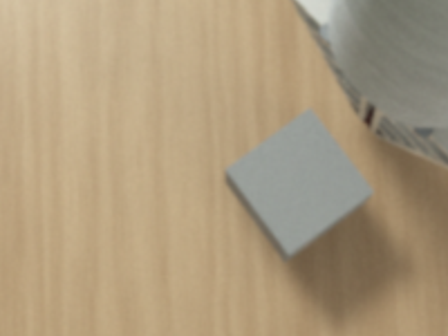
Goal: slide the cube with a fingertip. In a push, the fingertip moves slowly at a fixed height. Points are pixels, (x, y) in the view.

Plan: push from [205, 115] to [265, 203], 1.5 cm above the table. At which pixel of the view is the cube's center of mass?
[297, 187]

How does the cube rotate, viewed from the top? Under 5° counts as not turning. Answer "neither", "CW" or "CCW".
CCW
